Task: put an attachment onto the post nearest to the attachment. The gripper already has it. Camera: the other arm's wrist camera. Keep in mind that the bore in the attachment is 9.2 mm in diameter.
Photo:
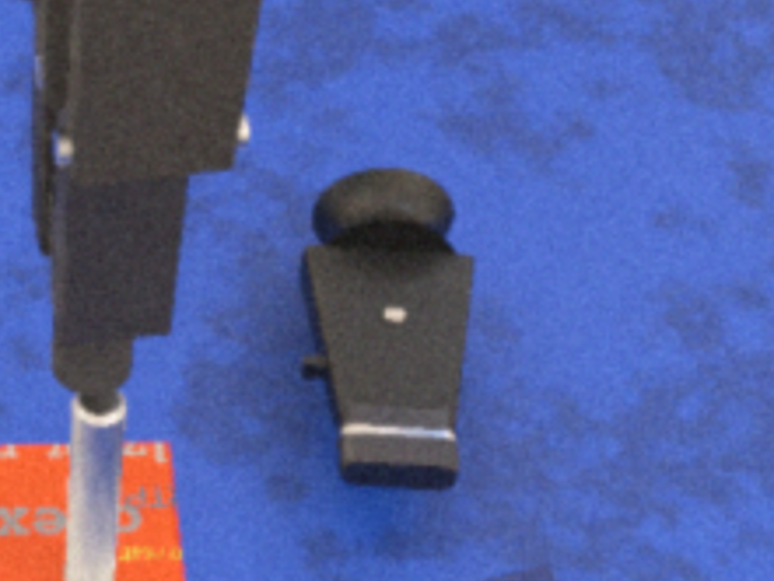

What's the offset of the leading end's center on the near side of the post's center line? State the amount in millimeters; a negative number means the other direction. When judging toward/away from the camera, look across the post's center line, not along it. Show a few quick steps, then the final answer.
Leading end at [91, 367], post at [99, 400]
Gap along the axis ≈ 1.8 mm
Pushed straight on, it lands at [91, 374]
Its miss has a component of 25.3 px to the far side
Scale that way ≈ 4.53 px/mm
Offset = 25.3 / 4.53 = 5.6 mm
=> -5.6
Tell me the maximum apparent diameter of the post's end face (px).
42 px
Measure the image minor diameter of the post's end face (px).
31 px
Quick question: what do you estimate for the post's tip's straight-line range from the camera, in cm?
29.9 cm
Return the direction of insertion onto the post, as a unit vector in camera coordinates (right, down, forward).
[-0.02, 0.63, 0.78]
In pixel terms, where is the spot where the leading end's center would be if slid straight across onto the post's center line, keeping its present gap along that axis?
[100, 392]
